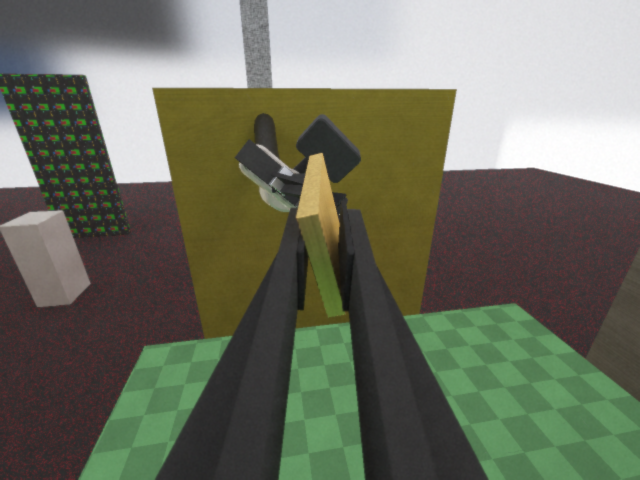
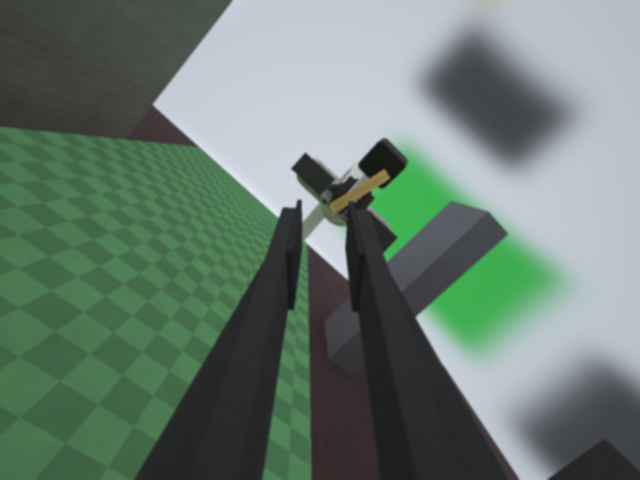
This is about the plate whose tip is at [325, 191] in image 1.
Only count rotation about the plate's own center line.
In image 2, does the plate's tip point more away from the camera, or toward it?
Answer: Toward
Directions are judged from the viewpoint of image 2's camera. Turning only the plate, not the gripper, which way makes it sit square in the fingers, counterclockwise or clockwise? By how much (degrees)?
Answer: Counterclockwise, 15°
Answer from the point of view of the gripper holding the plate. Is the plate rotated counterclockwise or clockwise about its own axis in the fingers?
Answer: Counterclockwise
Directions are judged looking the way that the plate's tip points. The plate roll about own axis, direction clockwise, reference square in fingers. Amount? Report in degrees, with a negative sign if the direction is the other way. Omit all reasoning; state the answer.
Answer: -15
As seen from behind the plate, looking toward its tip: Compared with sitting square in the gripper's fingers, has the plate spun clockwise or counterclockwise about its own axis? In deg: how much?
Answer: Counterclockwise, 15°
